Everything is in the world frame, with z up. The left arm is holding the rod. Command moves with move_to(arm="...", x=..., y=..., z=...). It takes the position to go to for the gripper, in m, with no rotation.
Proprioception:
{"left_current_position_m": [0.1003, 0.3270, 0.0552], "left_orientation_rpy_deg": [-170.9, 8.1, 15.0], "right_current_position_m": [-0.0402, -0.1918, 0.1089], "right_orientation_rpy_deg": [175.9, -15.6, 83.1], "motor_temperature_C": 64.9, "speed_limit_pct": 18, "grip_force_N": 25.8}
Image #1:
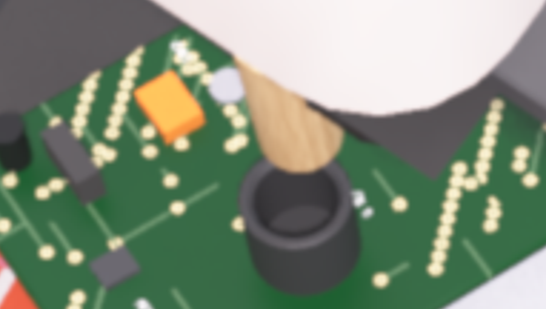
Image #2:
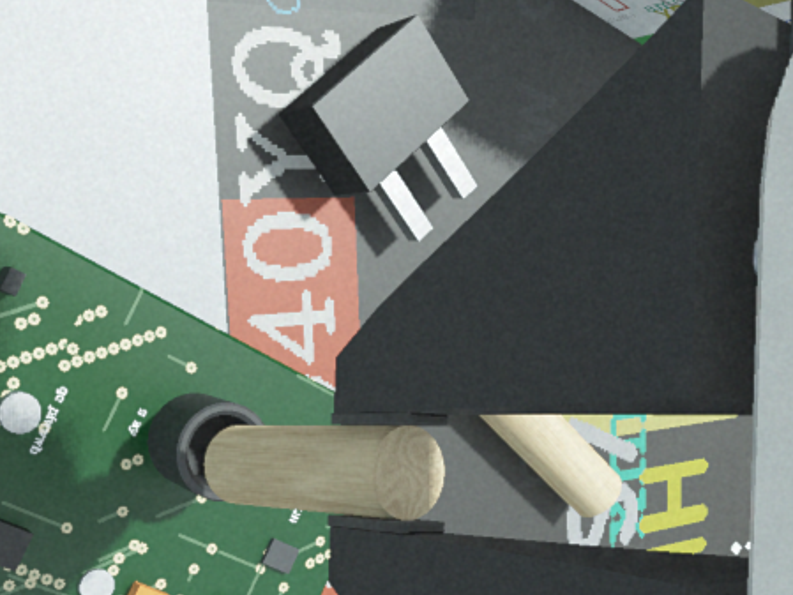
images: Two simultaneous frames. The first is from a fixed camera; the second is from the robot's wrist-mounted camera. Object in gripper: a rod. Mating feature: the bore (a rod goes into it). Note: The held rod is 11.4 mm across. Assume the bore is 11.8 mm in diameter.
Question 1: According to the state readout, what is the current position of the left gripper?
[0.1003, 0.3270, 0.0552]
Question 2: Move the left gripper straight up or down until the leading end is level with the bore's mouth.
move_to(arm="left", x=0.1003, y=0.3270, z=0.0424)
